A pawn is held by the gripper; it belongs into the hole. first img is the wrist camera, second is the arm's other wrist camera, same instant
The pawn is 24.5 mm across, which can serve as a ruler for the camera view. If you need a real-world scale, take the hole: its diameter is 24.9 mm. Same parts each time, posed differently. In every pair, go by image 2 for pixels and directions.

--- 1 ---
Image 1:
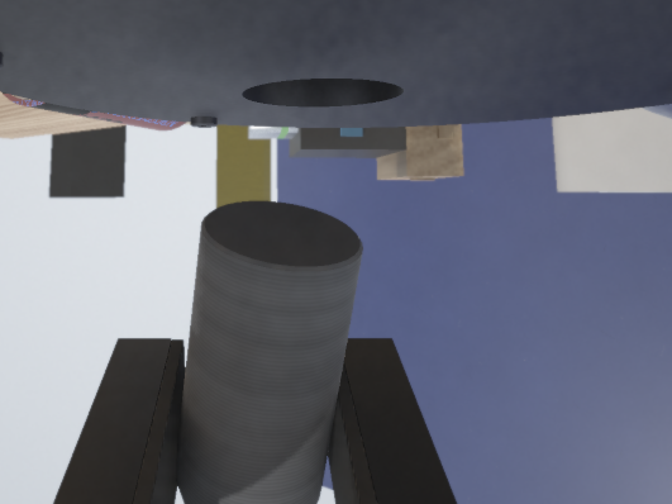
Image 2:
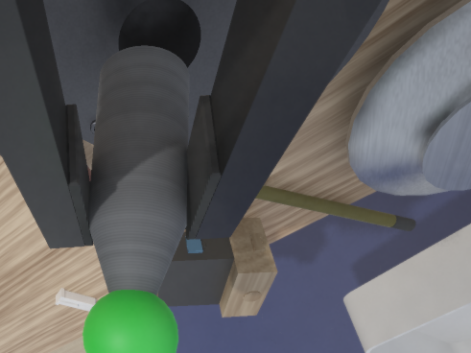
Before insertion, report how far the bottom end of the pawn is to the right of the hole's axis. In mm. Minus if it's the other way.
-6.1

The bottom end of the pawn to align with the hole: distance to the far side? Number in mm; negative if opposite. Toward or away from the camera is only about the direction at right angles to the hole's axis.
1.6

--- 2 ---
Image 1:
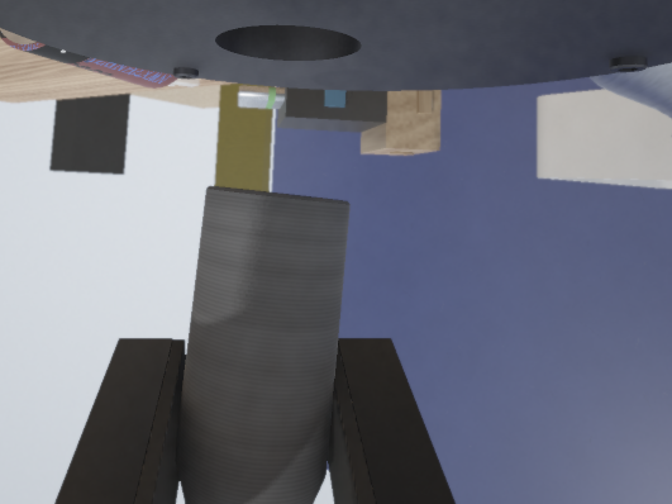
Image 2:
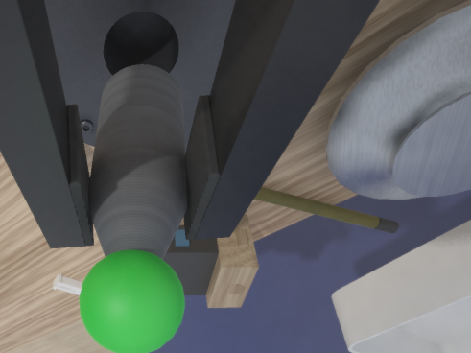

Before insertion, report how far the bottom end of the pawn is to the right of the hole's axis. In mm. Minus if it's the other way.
-0.5

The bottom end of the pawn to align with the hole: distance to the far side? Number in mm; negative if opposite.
-2.0

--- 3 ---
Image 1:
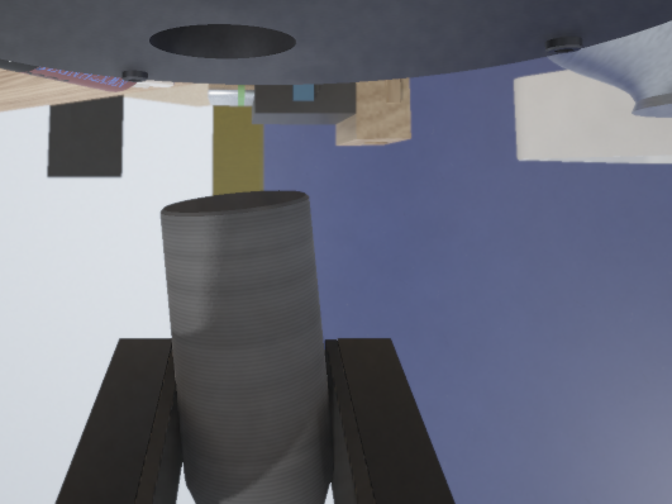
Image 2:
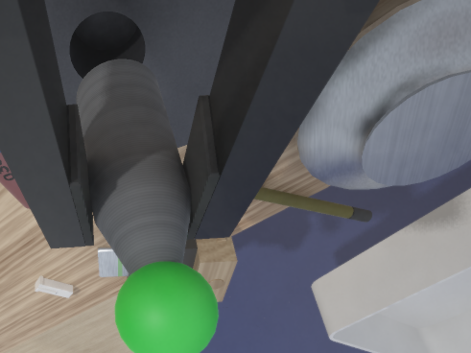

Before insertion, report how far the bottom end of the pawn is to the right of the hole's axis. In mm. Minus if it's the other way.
2.1

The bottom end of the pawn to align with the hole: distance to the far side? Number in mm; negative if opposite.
0.7

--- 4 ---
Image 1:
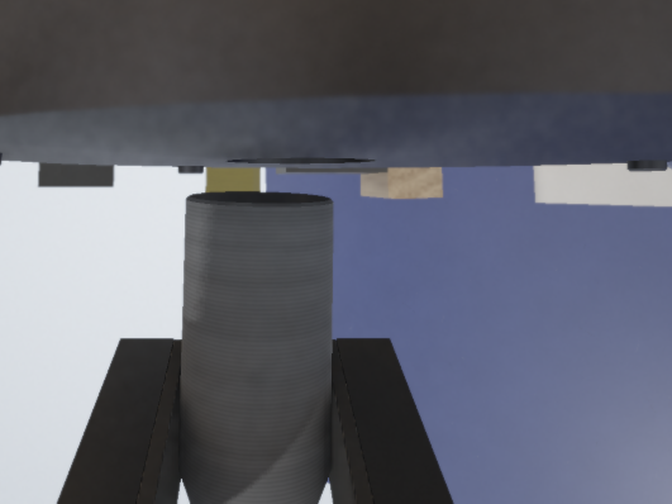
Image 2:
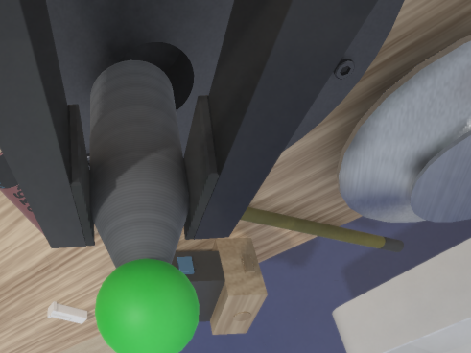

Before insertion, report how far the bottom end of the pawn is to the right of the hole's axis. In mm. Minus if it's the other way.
-6.8

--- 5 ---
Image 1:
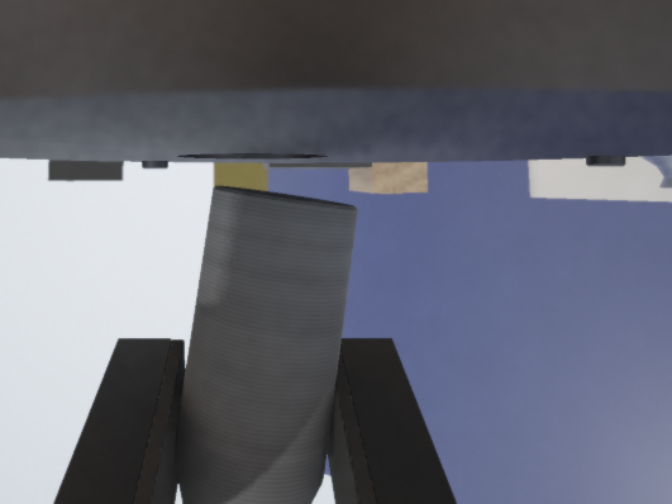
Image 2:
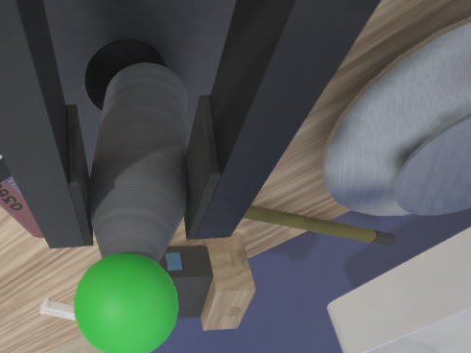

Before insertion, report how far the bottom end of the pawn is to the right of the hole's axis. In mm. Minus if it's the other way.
5.1

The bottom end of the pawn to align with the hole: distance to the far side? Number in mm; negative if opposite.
-3.5
